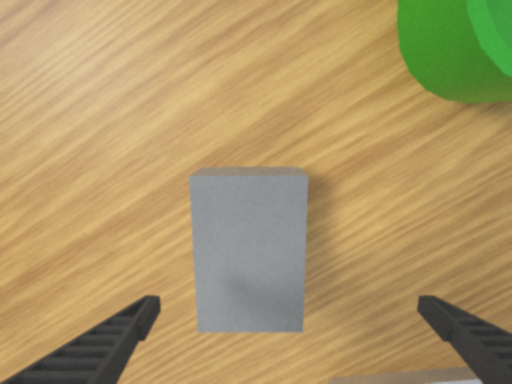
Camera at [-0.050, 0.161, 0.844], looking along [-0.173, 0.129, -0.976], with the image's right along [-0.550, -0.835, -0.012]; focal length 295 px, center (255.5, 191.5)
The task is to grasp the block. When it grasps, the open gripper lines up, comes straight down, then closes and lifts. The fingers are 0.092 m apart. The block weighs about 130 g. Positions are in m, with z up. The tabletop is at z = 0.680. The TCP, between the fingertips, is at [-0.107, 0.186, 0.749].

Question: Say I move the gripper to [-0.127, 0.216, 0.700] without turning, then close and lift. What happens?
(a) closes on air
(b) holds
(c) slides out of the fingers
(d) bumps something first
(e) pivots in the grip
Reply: b

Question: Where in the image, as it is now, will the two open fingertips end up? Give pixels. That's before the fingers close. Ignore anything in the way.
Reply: [168, 304] and [337, 304]

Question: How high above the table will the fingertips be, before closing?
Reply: 0.020 m

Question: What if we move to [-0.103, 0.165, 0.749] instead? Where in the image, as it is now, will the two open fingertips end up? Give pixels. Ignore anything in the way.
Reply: [201, 264] and [466, 263]
